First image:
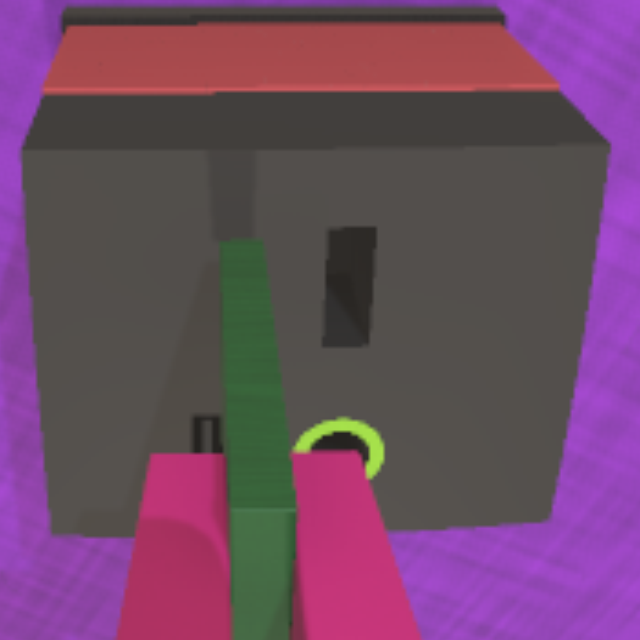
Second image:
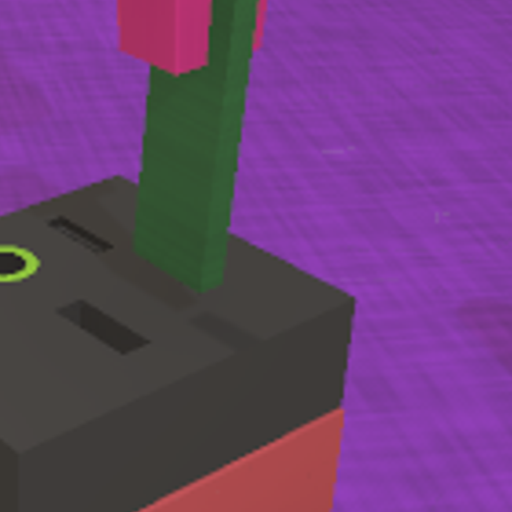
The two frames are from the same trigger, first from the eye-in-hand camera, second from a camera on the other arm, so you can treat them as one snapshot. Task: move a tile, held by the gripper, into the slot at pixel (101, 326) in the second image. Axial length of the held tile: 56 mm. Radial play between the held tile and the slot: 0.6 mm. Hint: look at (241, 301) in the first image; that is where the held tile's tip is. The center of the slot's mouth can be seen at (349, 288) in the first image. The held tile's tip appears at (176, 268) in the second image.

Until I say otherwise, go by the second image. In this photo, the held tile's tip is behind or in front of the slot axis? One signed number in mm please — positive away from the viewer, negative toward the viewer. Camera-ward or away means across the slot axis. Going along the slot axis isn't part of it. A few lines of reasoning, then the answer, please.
The second image: tip at (176, 268), slot at (101, 326)
The first image: tip at (241, 301), slot at (349, 288)
Let g be the gap along the axis, d the offset away from the second image's camera, and s the offset to the right in the second image
s ≈ 12.5 mm
In the second image it looks 10.9 mm out along the axis: 0.85 g + 0.52 d - 0.01 s = 10.9
In the first image it looks -13.8 mm across the axis (right is positive): -0.87 d - 0.5 s = -13.8
Solving: g = 7.7 mm, d = 8.7 mm
So: 8.7
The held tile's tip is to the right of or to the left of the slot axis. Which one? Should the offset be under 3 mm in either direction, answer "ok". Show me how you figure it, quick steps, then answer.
Tip at (176, 268), slot at (101, 326)
Gap along the axis ≈ 7.7 mm
Pushed straight in, it lands at (173, 305)
Its miss has a component of 70.8 px to the right
Scale that way ≈ 5.66 px/mm
Offset = 70.8 / 5.66 = 12.5 mm
So: right
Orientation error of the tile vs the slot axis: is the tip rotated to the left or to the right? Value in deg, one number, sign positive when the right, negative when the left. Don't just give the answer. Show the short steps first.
Tip at (176, 268)
30 mm back along its center line: (193, 116)
If it were straight, that would be at (187, 113)
The difference has a component of 6.3 px to the right
At about 6.0 px/mm, that's 6.3 / 6.0 = 1.0 mm
Its rear end leans asin(1.0 / 30) = 2° that way, so its tip points to the left
So: -2
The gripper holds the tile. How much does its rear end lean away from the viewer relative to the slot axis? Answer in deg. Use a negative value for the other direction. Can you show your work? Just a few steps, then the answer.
Tip at (176, 268)
30 mm back along its center line: (193, 116)
If it were straight, that would be at (187, 113)
The difference has a component of 2.2 px toward the viewer
At about 2.37 px/mm, that's 2.2 / 2.37 = 0.9 mm
Its rear end leans asin(0.9 / 30) = 2° that way, so its tip points away from the viewer
So: -2
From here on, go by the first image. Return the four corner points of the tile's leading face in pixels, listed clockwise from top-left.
(220, 239), (263, 239), (260, 360), (219, 360)
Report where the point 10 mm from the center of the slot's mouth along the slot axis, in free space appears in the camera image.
(358, 325)
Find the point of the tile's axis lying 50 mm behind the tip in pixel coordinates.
(258, 544)
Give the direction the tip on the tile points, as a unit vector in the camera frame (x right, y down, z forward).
[0.00, -0.24, 0.97]
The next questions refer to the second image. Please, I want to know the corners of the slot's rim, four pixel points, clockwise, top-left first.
(53, 310), (81, 299), (151, 342), (123, 355)
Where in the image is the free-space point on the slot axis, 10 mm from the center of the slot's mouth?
(103, 276)
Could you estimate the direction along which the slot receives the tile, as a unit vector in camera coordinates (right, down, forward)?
[0.00, 0.89, 0.46]
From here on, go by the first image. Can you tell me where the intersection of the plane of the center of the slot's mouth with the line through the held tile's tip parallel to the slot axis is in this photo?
(239, 274)
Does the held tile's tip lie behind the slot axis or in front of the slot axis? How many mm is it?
in front, 5.1 mm
